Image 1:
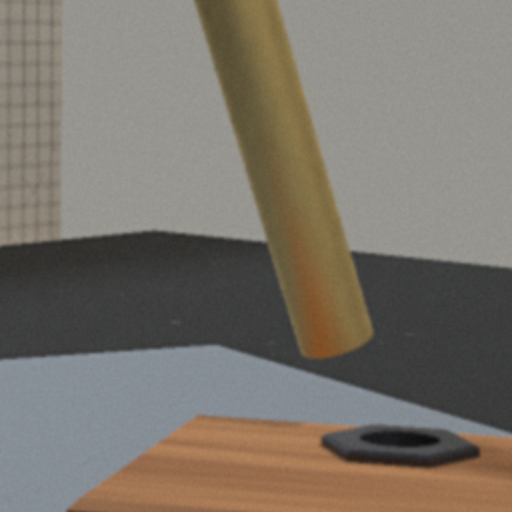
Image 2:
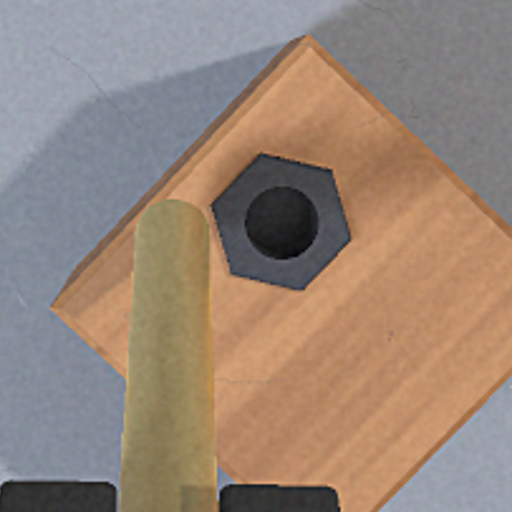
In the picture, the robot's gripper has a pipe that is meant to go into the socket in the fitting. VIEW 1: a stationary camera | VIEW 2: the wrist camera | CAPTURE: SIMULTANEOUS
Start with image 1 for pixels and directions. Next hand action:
Tilt the pipe's back end 17° right and 12° away from the camera, pivoting on its leading end. Shift the pipe 7.2 mm right and 10.3 mm towards the camera. Then slide it straight in.
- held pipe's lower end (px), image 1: (336, 341)
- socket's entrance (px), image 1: (399, 439)
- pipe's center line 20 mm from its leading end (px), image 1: (286, 172)
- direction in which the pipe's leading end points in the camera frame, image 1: [0.31, 0.88, 0.36]
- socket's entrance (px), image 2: (281, 223)
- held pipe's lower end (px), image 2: (172, 232)
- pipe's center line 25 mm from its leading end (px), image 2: (170, 347)
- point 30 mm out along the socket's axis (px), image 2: (297, 251)
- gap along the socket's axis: 8.5 mm
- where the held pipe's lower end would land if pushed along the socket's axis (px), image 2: (173, 225)
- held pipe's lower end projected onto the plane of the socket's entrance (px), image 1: (333, 417)

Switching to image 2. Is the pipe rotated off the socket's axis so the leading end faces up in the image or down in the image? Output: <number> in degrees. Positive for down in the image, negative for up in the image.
-21
